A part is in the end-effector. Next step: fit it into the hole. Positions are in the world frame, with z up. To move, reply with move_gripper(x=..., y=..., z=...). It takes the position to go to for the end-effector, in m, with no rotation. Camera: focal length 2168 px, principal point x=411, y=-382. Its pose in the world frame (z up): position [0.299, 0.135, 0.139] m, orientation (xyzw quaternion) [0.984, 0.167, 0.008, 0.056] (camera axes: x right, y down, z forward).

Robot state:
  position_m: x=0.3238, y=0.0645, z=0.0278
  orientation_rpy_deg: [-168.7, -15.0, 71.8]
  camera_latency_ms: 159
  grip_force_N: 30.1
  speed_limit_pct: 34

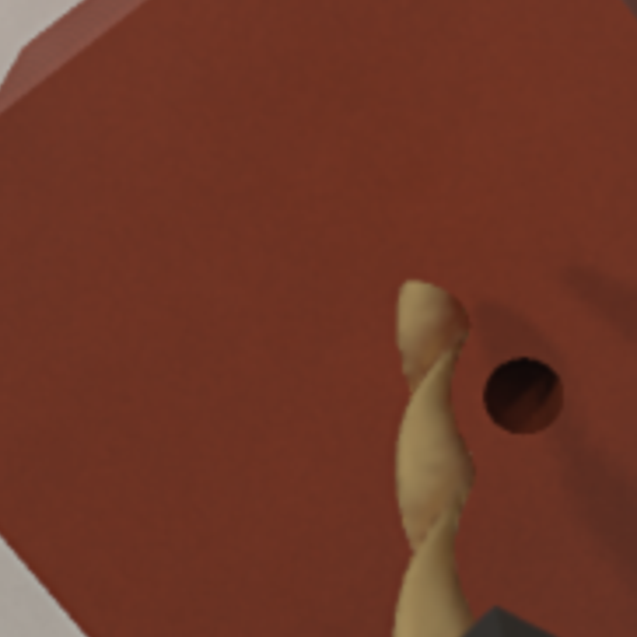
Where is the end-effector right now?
x=0.3238, y=0.0645, z=0.0278

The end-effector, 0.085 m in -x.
move_gripper(x=0.2388, y=0.0645, z=0.0278)

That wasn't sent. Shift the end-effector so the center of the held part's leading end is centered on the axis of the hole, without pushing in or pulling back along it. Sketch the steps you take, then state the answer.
Now at x=0.3238, y=0.0645, z=0.0278
Move by x=0.0103, y=-0.0088, z=0.0000
x: 0.3238 + 0.0103 = 0.3341
y: 0.0645 - 0.0088 = 0.0557
z: 0.0278 + 0.0000 = 0.0278
So: move_gripper(x=0.3341, y=0.0557, z=0.0278)
